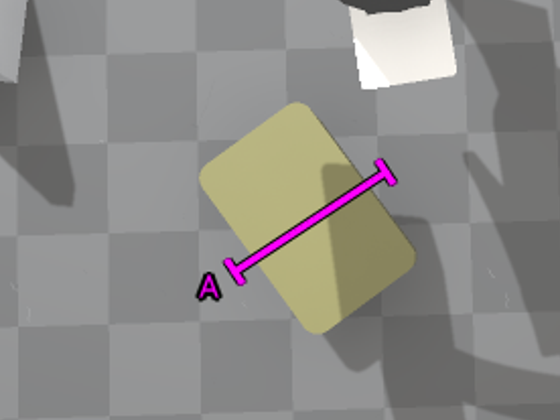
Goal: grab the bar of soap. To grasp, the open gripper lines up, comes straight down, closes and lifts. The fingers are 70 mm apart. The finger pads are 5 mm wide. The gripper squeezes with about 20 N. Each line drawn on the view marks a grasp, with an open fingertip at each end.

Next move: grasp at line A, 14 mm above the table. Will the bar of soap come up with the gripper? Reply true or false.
true
